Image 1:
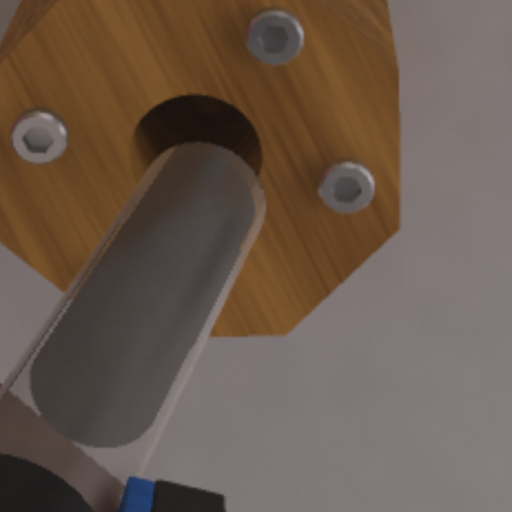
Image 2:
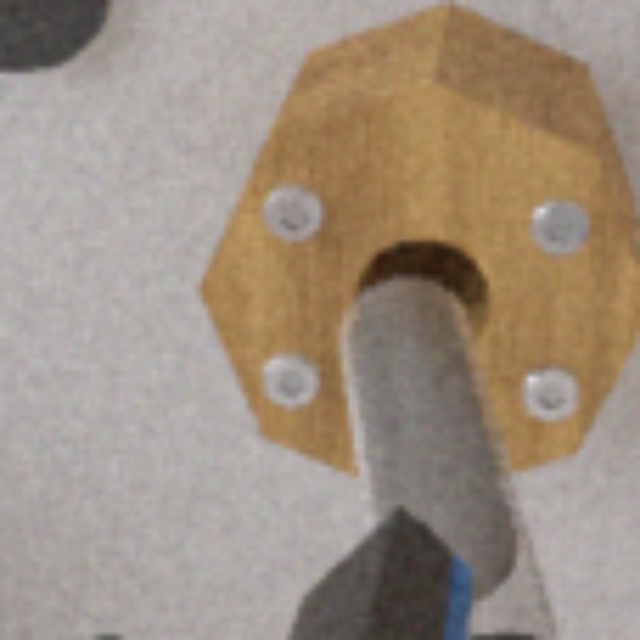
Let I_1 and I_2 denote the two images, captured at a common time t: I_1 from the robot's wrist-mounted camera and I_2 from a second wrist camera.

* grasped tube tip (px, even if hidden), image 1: (205, 196)
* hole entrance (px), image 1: (195, 156)
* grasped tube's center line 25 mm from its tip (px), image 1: (140, 309)
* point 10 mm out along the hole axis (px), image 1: (190, 193)
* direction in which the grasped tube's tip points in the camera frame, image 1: [0.18, -0.38, 0.91]
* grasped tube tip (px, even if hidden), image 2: (403, 332)
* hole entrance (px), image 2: (423, 302)
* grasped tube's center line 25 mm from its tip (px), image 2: (432, 460)
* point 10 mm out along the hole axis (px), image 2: (417, 338)
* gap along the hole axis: 10.3 mm
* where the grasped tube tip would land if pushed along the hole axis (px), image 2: (410, 294)
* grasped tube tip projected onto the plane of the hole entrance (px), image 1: (210, 157)
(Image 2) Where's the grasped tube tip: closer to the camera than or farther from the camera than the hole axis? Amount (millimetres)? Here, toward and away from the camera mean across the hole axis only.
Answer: 0.7 mm closer
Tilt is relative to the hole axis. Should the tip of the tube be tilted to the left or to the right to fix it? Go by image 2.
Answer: The tip should be tilted to the right.
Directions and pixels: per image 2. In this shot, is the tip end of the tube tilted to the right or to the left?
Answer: It's tilted to the left.
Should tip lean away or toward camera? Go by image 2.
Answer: away
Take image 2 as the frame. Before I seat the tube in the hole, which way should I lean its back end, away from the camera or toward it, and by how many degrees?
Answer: Toward the camera, by 3 degrees.
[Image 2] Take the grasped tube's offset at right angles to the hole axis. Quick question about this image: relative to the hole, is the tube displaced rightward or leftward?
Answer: It's displaced leftward.
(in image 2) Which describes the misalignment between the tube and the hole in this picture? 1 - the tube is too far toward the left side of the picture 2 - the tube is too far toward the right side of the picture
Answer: 1
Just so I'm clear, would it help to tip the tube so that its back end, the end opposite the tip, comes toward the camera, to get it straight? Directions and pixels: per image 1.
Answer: Yes
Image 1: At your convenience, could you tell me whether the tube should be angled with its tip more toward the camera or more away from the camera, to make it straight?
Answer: Away
